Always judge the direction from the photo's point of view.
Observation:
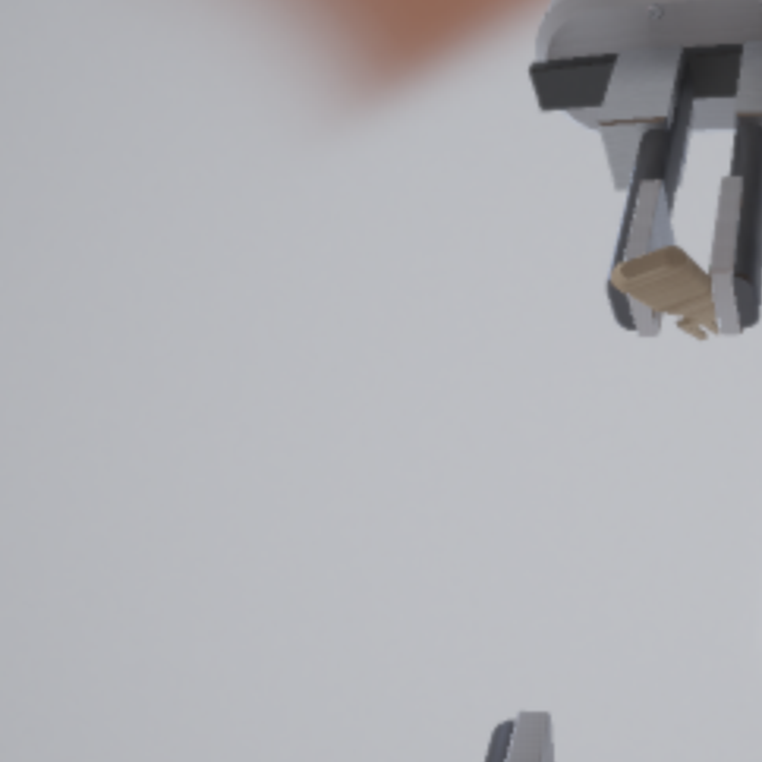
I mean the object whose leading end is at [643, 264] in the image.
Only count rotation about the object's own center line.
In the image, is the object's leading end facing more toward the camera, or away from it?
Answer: toward
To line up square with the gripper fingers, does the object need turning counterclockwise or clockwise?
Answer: clockwise
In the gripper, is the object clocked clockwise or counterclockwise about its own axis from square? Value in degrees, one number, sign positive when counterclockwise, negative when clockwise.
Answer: 18
